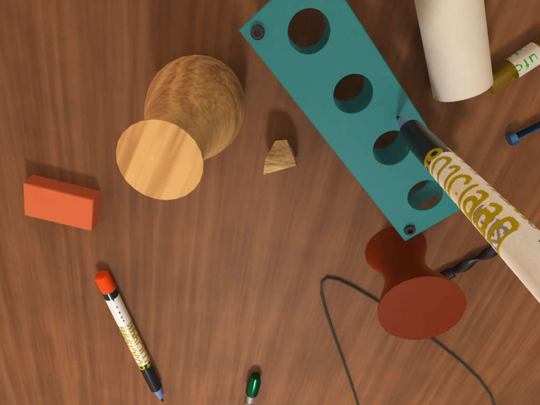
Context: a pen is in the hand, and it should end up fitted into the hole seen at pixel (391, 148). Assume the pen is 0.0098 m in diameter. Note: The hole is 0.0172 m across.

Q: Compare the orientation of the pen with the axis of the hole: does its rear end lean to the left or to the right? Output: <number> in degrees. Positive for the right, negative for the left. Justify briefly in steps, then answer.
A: Leading end at (397, 116)
50 mm back along its center line: (440, 162)
If it were straight, that would be at (437, 161)
The difference has a component of 3.9 px to the right
At about 3.04 px/mm, that's 3.9 / 3.04 = 1.3 mm
Its rear end leans asin(1.3 / 50) = 1° that way, so its leading end points to the left
Answer: 1
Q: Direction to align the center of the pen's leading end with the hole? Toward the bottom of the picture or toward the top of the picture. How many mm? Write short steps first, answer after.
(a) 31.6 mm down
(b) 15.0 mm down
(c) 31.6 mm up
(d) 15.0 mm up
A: Leading end at (397, 116), hole at (391, 148)
Gap along the axis ≈ 0.2 mm
Pushed straight in, it lands at (397, 116)
Its miss has a component of 31.9 px toward the top of the picture
Scale that way ≈ 2.13 px/mm
Offset = 31.9 / 2.13 = 15.0 mm
Answer: b
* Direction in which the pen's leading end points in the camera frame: [0.00, -0.49, 0.87]
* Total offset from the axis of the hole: 15.0 mm
